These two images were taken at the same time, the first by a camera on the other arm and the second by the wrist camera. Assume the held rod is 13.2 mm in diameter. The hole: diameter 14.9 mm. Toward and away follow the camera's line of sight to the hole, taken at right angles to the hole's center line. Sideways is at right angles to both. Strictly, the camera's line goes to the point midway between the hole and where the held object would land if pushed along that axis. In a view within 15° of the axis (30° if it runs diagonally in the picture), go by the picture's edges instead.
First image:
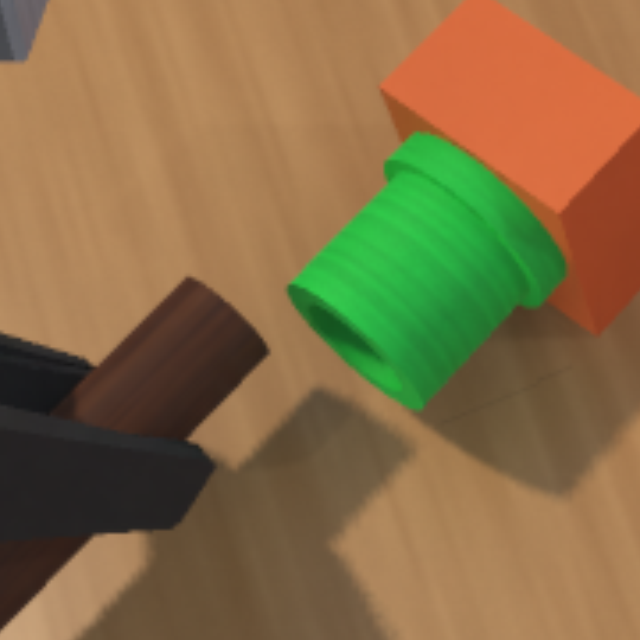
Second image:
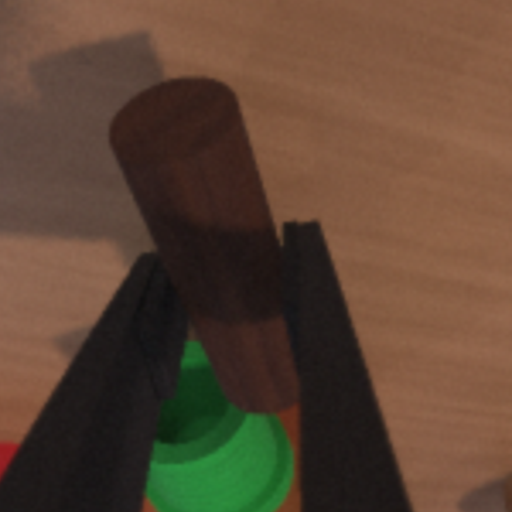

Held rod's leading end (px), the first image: (227, 315)
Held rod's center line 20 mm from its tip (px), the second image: (233, 281)
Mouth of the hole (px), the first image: (354, 347)
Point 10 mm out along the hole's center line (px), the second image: (160, 362)
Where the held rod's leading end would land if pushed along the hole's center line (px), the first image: (265, 277)
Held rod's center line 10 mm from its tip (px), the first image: (165, 378)
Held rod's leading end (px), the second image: (267, 373)
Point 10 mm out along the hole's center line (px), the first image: (293, 411)
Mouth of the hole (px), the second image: (181, 400)
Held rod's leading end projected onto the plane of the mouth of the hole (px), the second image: (276, 396)
